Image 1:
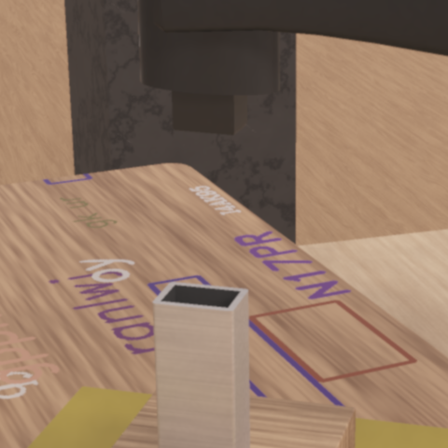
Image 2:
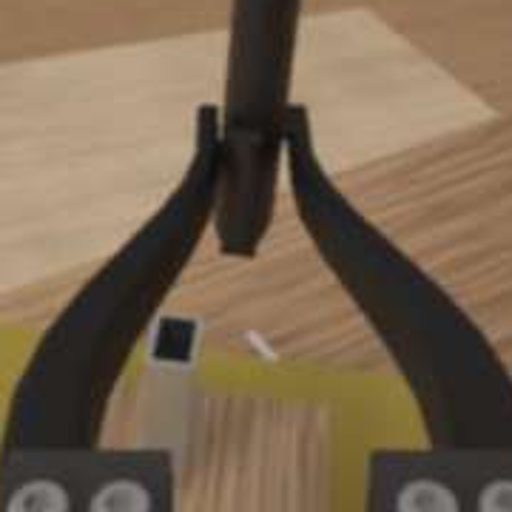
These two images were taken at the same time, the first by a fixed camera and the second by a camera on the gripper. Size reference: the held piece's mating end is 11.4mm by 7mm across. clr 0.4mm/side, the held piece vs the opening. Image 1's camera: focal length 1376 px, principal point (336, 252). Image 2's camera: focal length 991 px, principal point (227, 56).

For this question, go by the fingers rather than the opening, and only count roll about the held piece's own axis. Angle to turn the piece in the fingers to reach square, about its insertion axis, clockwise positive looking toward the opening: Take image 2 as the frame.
-9°
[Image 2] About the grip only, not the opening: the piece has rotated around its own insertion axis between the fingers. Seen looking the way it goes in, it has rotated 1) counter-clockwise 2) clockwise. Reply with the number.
2
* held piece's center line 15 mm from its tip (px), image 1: (208, 43)
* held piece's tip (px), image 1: (210, 127)
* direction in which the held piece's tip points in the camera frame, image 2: [-0.08, 0.87, 0.49]
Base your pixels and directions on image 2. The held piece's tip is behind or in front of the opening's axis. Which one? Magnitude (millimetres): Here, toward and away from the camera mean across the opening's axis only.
behind, 1 mm
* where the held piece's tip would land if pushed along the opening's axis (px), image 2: (229, 342)
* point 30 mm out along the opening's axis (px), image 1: (196, 131)
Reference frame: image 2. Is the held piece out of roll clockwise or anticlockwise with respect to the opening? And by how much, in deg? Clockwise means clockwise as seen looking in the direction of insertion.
clockwise, 3°
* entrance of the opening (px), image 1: (200, 296)
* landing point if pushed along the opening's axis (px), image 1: (213, 272)
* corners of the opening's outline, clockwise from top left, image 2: (160, 315), (197, 320), (189, 364), (151, 358)
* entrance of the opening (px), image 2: (174, 339)
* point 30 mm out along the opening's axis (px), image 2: (183, 225)
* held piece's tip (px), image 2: (241, 238)
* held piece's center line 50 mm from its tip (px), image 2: (266, 8)
